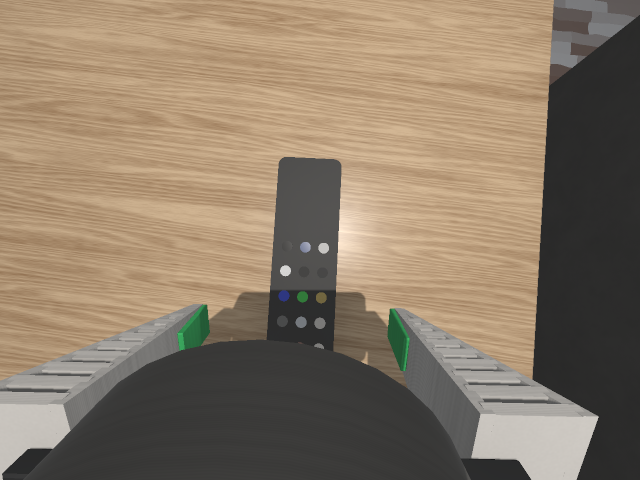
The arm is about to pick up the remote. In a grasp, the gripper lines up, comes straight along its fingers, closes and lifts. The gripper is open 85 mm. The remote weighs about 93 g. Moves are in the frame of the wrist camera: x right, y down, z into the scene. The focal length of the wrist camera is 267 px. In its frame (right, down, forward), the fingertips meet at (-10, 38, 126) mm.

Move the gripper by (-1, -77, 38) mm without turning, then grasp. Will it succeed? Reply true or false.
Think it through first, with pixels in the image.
Open fingertips: (232, 175) and (370, 178)
Their height above the table: 32 mm
Way in: clear.
Between the pads: nothing. They close 13 mm short of it.
Answer: false
